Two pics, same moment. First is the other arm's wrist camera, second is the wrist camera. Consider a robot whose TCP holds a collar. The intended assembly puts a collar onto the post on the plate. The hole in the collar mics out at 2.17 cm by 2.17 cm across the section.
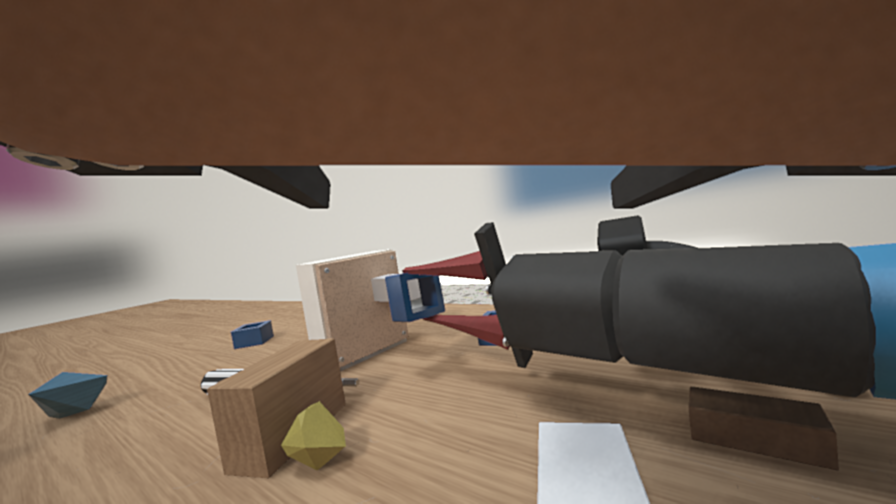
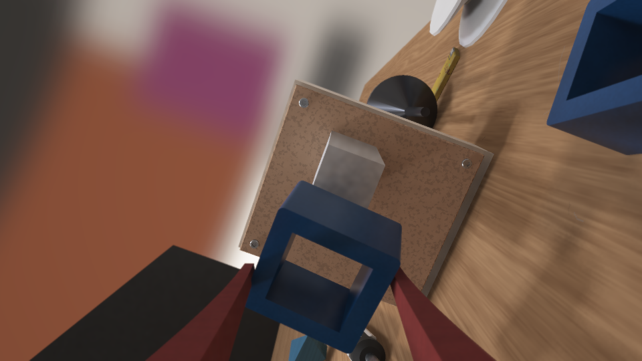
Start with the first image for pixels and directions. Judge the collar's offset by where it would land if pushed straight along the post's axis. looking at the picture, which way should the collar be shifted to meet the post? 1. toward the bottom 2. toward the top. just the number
2
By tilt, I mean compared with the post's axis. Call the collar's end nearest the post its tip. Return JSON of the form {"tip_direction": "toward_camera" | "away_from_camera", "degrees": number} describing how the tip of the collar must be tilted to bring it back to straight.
{"tip_direction": "toward_camera", "degrees": 10}
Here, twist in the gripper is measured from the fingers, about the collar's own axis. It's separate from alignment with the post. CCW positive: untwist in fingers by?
+22°
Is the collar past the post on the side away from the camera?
No
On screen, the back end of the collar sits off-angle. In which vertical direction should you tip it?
Down
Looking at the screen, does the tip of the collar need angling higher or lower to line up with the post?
Higher
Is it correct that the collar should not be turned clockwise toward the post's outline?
Yes
